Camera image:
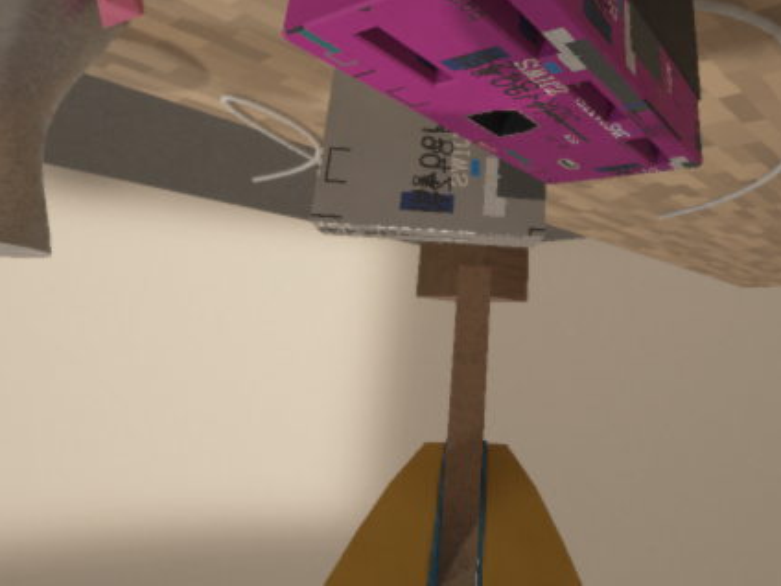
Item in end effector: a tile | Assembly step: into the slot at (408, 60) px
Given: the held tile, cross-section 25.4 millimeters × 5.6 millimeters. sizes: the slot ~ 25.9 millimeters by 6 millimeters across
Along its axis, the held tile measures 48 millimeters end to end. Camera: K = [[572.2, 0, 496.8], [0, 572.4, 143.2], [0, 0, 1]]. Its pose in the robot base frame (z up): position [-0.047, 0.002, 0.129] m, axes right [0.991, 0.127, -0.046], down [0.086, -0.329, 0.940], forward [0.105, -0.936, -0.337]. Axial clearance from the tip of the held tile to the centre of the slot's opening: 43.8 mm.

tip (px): (476, 275)
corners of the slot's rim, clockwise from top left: (354, 35), (377, 28), (455, 81), (435, 86)
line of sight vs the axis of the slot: 63 degrees
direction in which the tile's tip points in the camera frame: [0.05, -0.94, 0.34]
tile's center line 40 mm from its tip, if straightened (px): (462, 515)
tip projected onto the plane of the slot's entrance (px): (488, 71)

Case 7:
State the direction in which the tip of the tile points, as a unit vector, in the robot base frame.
[0.00, 0.00, -1.00]

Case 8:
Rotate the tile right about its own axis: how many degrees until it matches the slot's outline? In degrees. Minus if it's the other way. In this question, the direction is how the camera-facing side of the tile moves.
-33

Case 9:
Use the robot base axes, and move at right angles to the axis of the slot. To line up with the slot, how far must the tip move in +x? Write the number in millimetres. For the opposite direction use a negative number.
-17

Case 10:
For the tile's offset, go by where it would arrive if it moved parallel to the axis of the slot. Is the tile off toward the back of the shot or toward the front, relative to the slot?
Toward the back

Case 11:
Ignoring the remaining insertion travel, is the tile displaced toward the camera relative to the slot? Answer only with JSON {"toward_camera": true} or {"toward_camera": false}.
{"toward_camera": false}

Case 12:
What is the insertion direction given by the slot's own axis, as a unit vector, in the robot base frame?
[0.00, 0.00, -1.00]

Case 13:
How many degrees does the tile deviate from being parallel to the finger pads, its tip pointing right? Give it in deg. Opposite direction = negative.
1

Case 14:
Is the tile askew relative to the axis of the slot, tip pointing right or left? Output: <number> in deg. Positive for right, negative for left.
0

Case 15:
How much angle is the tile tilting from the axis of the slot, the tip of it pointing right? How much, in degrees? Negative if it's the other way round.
0

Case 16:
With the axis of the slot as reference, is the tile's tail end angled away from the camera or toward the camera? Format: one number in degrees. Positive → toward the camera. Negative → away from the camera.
0
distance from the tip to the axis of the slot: 17 mm
